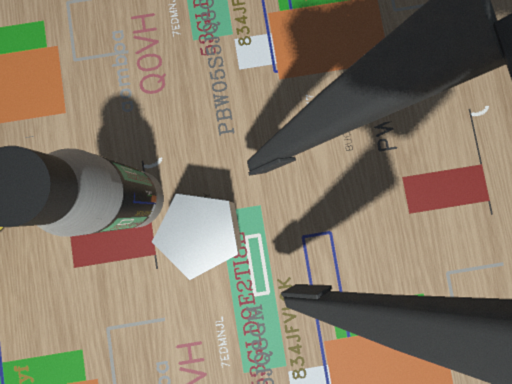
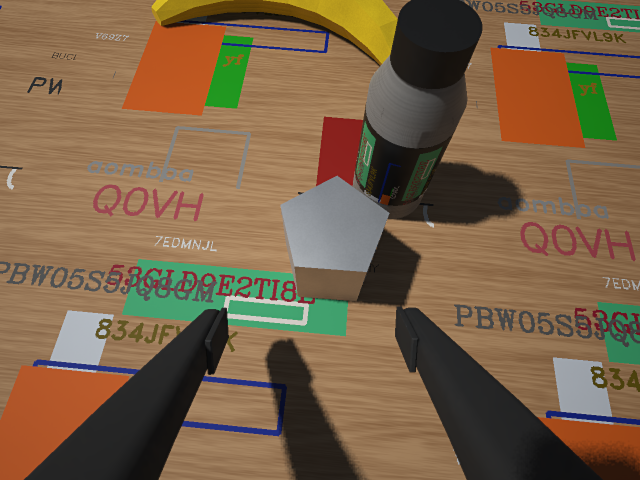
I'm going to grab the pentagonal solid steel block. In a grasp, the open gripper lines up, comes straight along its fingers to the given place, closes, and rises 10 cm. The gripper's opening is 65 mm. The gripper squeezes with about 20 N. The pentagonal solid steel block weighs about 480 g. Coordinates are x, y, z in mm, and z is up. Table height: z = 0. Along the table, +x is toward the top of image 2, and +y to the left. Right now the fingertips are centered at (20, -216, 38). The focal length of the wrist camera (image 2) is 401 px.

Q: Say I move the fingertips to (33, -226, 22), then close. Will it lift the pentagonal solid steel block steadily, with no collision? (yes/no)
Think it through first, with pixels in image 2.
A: Open fingertips: (261, 300) and (408, 299)
Their height above the table: 22 mm
Way in: clear.
Between the pads: nothing. They close 1 mm to the side of it.
Answer: no

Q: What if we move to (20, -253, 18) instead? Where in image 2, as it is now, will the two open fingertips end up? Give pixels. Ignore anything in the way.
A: (322, 333) and (471, 332)

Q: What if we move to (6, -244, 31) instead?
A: (300, 360) and (466, 359)

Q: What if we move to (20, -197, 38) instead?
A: (180, 322) and (348, 320)

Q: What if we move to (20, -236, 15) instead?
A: (283, 334) and (430, 333)
